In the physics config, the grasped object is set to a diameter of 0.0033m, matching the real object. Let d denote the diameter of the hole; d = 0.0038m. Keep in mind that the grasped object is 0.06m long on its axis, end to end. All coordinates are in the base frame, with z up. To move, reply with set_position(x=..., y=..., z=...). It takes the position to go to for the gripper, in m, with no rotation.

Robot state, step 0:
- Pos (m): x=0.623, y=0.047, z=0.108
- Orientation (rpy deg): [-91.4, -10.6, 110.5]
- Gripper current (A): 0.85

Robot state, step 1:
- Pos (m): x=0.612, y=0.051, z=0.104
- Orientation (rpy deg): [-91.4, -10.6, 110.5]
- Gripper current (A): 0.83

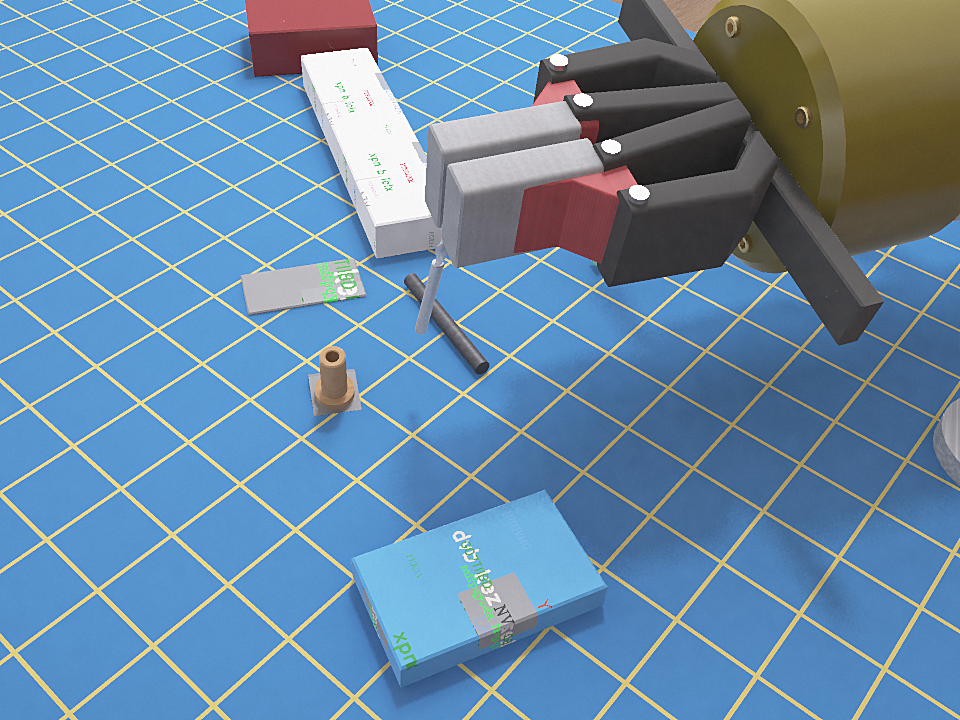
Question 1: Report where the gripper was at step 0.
x=0.623, y=0.047, z=0.108
